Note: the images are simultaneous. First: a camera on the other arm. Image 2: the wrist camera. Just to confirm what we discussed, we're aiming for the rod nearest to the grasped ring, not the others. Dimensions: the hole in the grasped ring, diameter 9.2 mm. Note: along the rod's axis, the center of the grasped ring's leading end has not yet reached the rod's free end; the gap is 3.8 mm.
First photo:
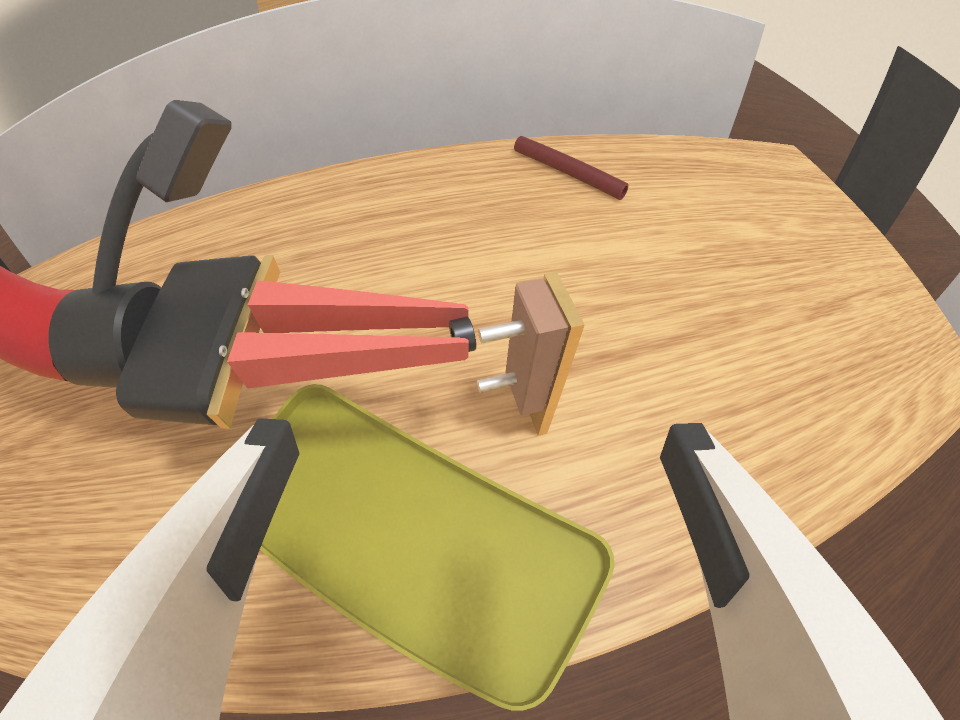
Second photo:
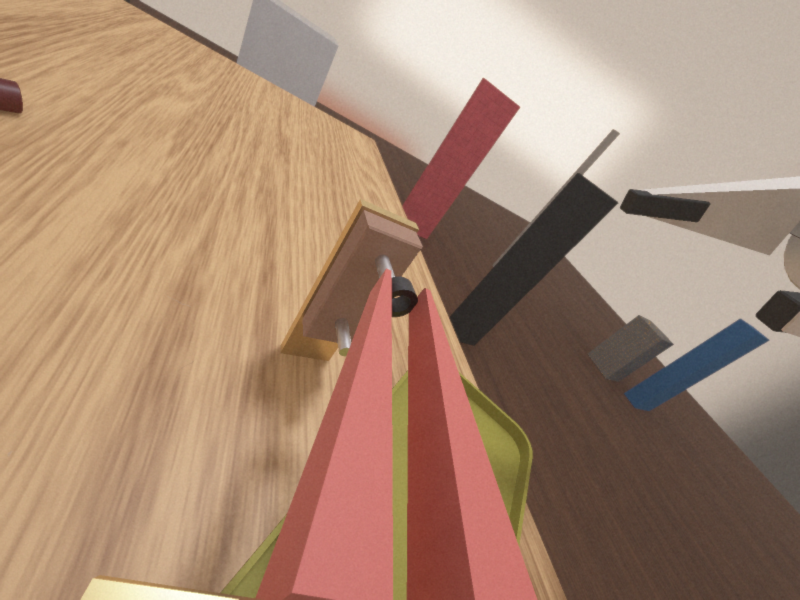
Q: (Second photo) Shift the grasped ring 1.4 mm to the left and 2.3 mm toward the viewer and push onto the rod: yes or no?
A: No. That move goes the wrong way. Move the grasped ring 1.4 mm to the left and 2.3 mm away from the viewer. Then push it straight on.
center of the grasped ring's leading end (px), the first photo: [471, 333]
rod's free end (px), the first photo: [480, 336]
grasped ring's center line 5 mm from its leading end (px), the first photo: [460, 335]
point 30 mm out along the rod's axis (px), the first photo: [414, 350]
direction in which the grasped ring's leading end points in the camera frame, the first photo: [0.96, -0.23, 0.17]
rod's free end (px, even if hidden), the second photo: [390, 288]
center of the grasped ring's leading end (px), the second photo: [394, 290]
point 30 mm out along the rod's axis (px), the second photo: [407, 343]
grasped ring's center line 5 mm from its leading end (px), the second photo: [397, 298]
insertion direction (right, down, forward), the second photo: [-0.22, -0.69, 0.69]
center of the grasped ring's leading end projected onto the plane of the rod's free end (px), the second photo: [392, 284]
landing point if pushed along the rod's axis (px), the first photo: [479, 331]
